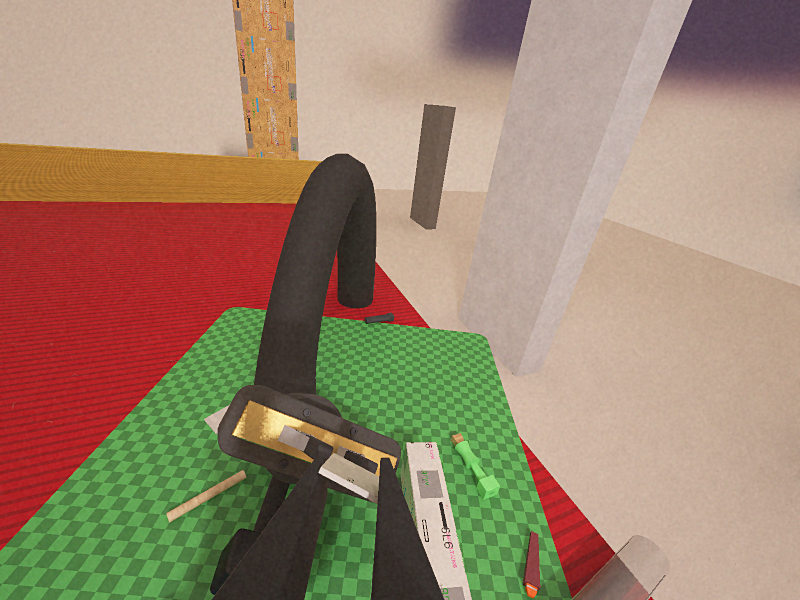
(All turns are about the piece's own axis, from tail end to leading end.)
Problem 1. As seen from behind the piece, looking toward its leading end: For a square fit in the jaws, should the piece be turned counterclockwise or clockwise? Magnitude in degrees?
27° counterclockwise
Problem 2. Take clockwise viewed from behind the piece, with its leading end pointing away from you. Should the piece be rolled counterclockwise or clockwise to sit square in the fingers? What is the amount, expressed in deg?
27° counterclockwise
